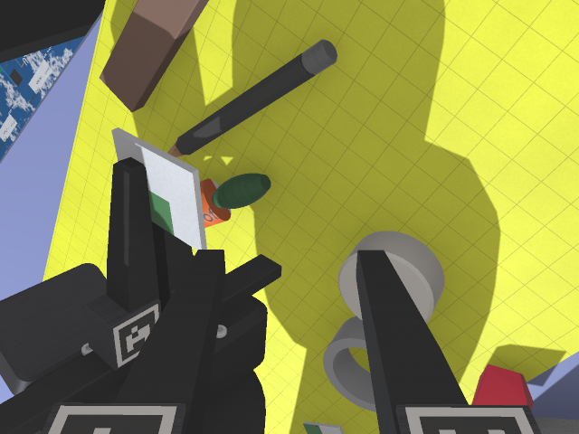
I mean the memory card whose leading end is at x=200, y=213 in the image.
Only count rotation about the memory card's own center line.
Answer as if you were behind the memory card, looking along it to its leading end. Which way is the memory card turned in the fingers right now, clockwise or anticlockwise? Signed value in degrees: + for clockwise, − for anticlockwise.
6

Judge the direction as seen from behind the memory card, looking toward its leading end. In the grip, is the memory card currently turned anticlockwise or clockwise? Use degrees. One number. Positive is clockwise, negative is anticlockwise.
6
